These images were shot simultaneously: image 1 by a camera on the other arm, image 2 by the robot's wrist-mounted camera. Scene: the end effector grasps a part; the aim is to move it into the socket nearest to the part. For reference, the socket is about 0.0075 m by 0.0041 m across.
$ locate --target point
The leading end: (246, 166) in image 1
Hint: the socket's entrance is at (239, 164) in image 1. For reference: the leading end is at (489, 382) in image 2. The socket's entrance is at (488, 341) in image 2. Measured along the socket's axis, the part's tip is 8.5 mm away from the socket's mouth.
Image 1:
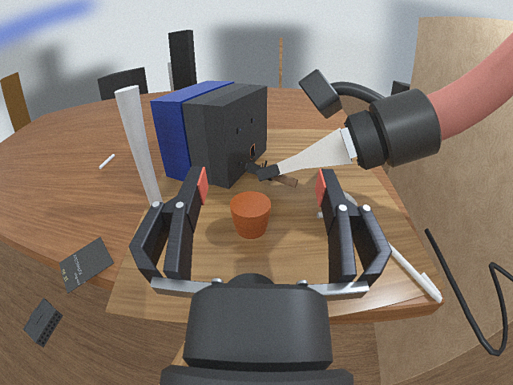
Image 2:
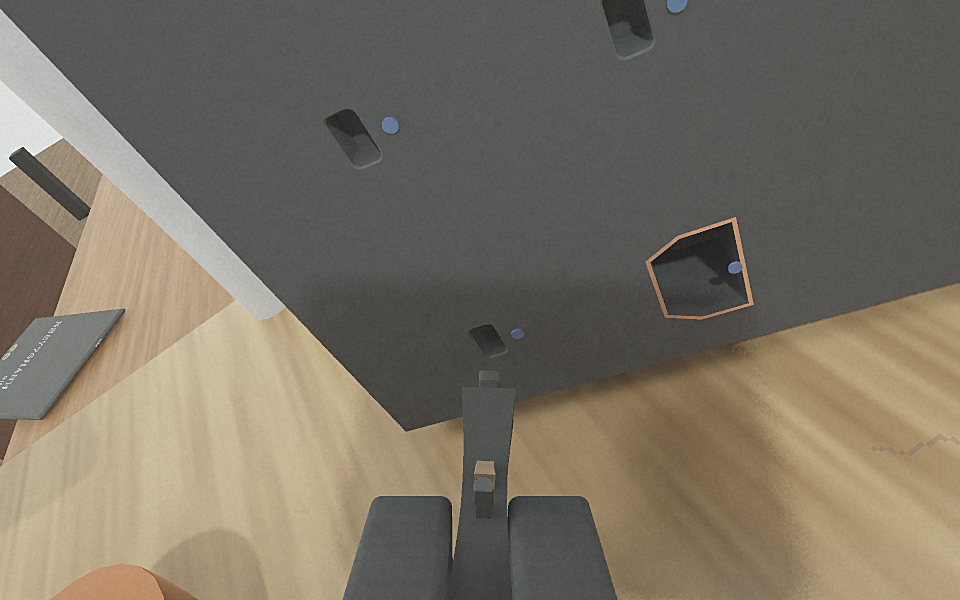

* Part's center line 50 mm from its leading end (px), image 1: (286, 180)
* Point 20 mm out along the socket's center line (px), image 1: (255, 168)
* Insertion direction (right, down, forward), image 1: [-0.90, -0.25, 0.34]
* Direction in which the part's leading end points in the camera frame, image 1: [-0.86, -0.34, 0.37]
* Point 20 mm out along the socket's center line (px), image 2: (491, 448)
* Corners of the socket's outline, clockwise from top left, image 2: (467, 331), (491, 324), (508, 351), (486, 358)
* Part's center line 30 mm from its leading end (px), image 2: (480, 588)
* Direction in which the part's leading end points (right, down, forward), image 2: [0.05, -0.76, 0.65]
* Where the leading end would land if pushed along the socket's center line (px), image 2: (488, 340)
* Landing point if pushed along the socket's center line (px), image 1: (239, 164)

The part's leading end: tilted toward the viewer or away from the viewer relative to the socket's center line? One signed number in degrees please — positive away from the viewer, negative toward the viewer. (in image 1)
2

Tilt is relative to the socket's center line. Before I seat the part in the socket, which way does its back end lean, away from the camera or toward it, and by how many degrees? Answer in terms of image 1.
Toward the camera, by 2 degrees.

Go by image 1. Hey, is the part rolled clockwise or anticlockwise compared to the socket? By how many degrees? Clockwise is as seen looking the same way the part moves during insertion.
Clockwise, 24 deg

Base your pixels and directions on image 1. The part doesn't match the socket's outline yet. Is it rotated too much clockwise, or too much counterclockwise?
It's rotated too much clockwise.

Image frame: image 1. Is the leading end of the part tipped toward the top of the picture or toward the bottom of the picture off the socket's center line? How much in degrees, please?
Up, 5 deg
